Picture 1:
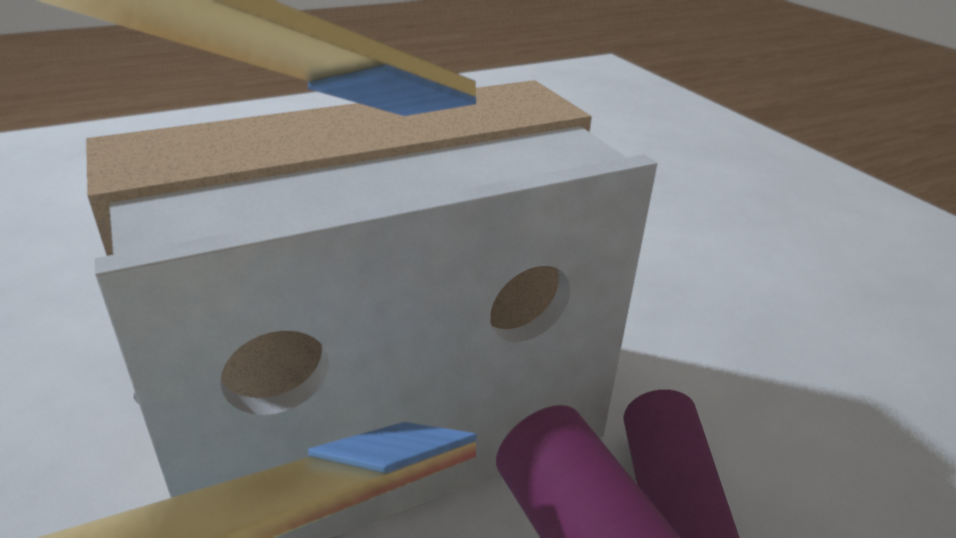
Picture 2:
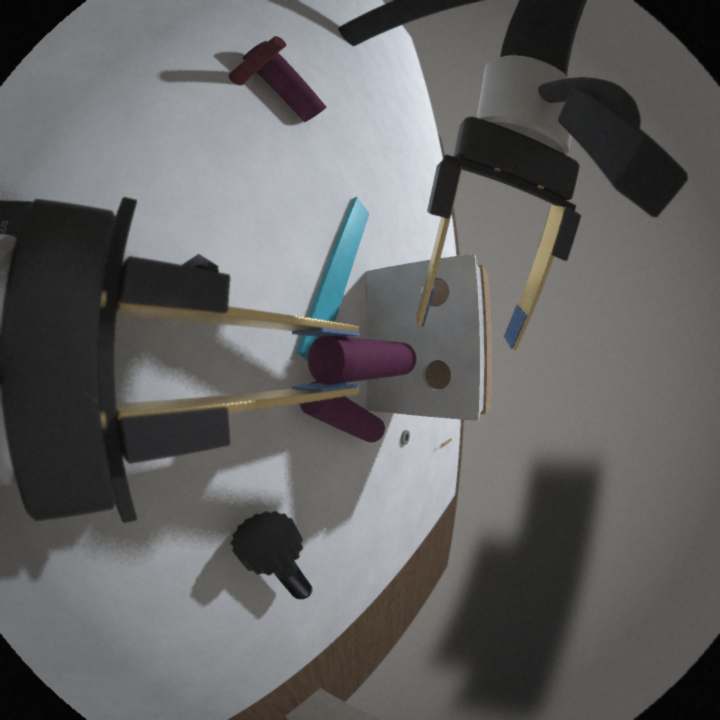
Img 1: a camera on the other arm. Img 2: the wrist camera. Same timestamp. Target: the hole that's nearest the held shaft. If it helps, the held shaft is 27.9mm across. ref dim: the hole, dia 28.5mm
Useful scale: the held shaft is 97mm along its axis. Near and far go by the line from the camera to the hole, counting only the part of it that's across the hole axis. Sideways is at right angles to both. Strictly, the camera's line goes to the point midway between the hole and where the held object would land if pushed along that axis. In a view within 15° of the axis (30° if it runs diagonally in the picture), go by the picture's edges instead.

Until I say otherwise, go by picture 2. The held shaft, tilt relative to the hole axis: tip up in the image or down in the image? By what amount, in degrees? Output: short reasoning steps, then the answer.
Tip at [401, 358]
50 mm back along its center line: [370, 359]
If it were straight, that would be at [370, 358]
The difference has a component of 0.4 px down in the image
At about 1.44 px/mm, that's 0.4 / 1.44 = 0.3 mm
Its rear end leans asin(0.3 / 50) = 0° that way
=> 0°

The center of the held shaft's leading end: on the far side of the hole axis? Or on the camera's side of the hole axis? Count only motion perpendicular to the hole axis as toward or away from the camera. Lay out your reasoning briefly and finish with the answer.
Picture 2: tip at [401, 358], hole at [436, 375]
Picture 1: tip at [539, 443], hole at [531, 305]
Let g be the gap along the axis, d the offset away from picture 2's camera, and s the offset downward in picture 2
s ≈ -16.9 mm
In picture 2 it looks 27.1 mm out along the axis: 0.33 g + 0.94 d + 0.09 s = 27.1
In picture 1 it looks 30.7 mm out along the axis: 0.74 g + 0.58 d + 0.35 s = 30.7
Solving: g = 35.3 mm, d = 18.0 mm
=> Far side
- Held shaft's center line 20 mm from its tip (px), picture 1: [578, 497]
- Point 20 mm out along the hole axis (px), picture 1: [564, 343]
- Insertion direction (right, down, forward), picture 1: [-0.43, -0.52, 0.74]
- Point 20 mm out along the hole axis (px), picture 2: [429, 376]
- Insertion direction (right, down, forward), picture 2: [0.56, -0.01, 0.83]
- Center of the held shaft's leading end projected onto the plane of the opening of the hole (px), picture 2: [417, 358]
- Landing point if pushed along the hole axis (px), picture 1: [484, 365]
